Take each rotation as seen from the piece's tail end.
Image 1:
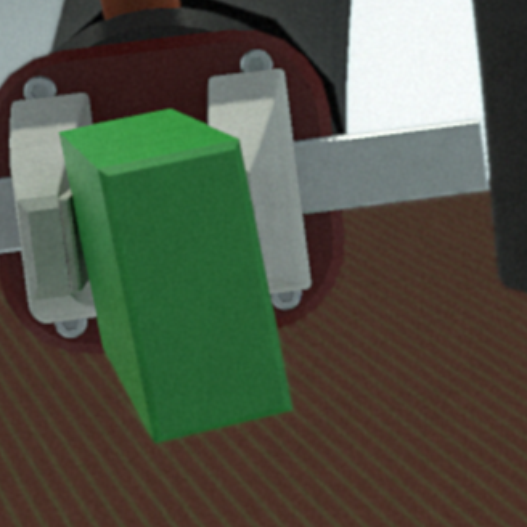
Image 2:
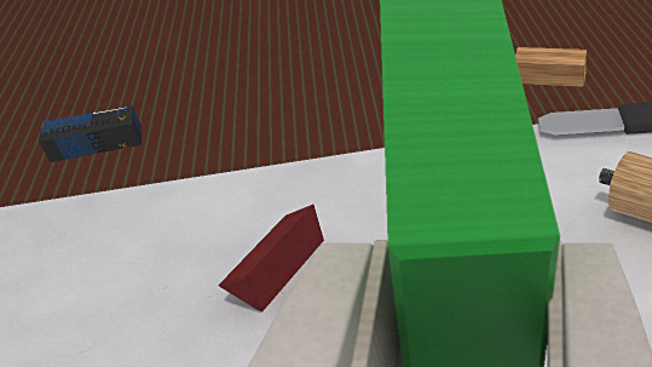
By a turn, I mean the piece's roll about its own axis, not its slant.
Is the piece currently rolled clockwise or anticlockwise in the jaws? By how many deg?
Clockwise, 4°
